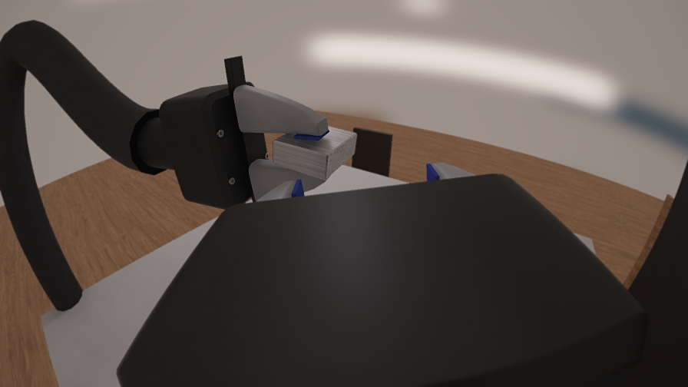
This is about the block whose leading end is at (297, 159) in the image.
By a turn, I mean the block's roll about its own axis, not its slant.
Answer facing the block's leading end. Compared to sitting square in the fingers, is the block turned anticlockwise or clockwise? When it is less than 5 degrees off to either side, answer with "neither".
clockwise
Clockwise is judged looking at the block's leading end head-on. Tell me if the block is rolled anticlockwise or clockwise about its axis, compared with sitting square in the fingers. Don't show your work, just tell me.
clockwise
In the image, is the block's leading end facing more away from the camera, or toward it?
toward
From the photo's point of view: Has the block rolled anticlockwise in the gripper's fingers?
no
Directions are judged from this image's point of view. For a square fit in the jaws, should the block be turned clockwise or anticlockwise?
anticlockwise
